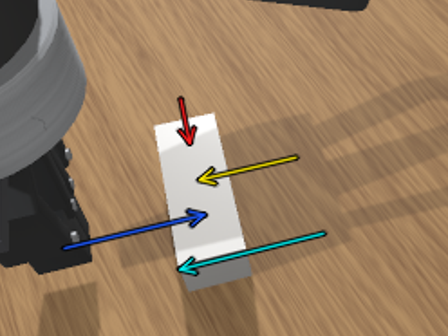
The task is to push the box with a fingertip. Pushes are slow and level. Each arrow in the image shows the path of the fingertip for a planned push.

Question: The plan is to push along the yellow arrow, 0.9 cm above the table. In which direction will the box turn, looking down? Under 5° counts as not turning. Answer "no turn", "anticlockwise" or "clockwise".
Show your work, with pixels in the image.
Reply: The push goes from (296, 157) to (199, 179).
In the image, it goes mostly left.
The center of mass is at (201, 198).
The push's line passes above the center of mass.
Pushing left, above the center of mass, turns it counterclockwise.
Answer: anticlockwise
